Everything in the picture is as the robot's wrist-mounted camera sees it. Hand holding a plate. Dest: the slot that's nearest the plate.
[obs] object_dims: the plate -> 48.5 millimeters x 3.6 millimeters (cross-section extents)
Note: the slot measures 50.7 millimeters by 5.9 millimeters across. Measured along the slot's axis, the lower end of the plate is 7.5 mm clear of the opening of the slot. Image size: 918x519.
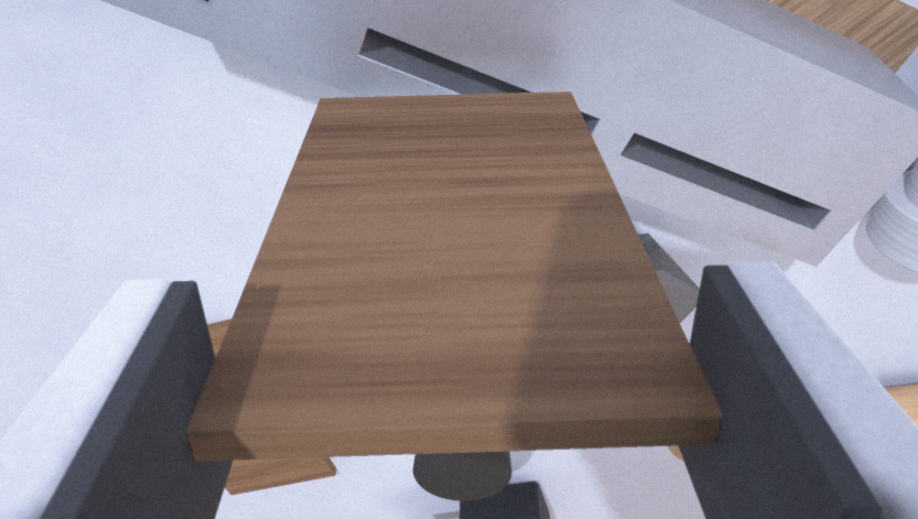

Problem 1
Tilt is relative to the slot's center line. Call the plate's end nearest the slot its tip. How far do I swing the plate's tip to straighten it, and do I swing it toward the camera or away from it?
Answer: 6.9°, toward the camera
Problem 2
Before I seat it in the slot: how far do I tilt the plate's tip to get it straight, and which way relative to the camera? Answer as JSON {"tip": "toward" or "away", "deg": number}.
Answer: {"tip": "toward", "deg": 6.9}
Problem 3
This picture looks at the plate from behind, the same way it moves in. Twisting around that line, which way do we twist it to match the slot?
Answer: Clockwise.
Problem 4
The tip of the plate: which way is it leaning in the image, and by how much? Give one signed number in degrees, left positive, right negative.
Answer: 2.4°
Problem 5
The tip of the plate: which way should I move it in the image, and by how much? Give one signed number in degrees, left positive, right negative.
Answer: -2.4°
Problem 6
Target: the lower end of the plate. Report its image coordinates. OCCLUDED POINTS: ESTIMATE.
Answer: (446, 103)
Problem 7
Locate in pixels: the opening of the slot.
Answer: (482, 88)
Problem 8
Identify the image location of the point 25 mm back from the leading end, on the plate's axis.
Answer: (447, 155)
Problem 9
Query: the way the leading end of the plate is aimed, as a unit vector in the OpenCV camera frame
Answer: [-0.03, -0.52, 0.85]
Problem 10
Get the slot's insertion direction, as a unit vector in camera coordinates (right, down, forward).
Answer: [0.02, -0.62, 0.79]
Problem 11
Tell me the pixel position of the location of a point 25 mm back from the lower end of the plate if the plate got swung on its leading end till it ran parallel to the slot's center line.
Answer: (441, 171)
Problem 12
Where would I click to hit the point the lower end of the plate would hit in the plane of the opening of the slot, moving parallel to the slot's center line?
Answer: (447, 86)
